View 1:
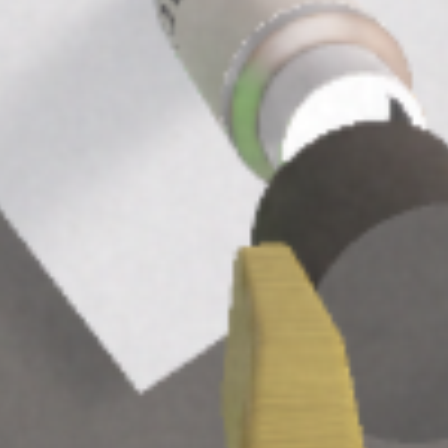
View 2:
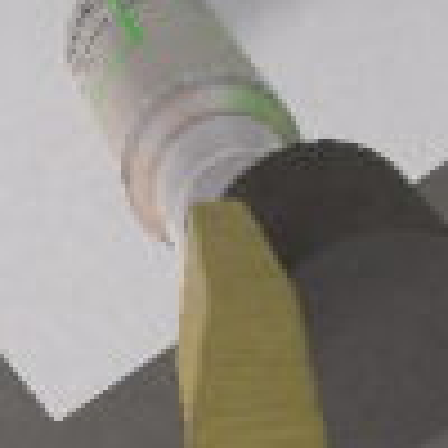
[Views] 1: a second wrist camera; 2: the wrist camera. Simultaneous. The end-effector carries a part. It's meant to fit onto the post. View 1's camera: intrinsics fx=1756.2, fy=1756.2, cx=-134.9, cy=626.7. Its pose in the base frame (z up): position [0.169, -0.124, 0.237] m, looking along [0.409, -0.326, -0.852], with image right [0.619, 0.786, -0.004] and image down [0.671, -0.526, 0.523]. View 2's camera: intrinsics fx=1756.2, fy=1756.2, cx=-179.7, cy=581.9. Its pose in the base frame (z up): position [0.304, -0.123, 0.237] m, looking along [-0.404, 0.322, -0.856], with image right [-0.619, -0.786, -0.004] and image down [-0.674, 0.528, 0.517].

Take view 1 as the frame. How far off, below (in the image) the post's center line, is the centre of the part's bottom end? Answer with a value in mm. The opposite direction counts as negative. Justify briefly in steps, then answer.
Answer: Leading end at (362, 229), post at (354, 147)
Gap along the axis ≈ 15.2 mm
Pushed straight on, it lands at (323, 176)
Its miss has a component of 29.0 px down in the image
Scale that way ≈ 10.74 px/mm
Offset = 29.0 / 10.74 = 2.7 mm
Final answer: 2.7

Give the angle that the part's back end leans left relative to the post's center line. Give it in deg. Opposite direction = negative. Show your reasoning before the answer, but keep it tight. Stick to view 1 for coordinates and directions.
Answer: Leading end at (362, 229)
20 mm back along its center line: (424, 316)
If it were straight, that would be at (424, 316)
The difference has a component of 0.0 px right
At about 13.09 px/mm, that's 0.0 / 13.09 = 0.0 mm
Its back end leans asin(0.0 / 20) = 0° that way
Final answer: 0
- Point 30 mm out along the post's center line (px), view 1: (444, 258)
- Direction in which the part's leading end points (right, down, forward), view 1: [0.00, -0.52, 0.85]
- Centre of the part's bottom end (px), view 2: (309, 246)
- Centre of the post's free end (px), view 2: (242, 217)
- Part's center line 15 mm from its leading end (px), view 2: (353, 312)
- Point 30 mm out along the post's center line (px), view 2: (317, 342)
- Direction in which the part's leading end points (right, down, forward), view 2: [0.00, -0.52, 0.86]
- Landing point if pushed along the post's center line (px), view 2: (272, 190)

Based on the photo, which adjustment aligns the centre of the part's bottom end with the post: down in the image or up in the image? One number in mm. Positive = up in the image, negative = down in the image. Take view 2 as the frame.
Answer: -2.7

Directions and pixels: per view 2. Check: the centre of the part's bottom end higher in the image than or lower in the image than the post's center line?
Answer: Higher

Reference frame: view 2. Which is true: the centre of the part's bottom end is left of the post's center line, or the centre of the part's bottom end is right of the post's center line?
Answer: Right

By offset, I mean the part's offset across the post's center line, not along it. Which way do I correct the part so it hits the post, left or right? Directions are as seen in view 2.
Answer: left
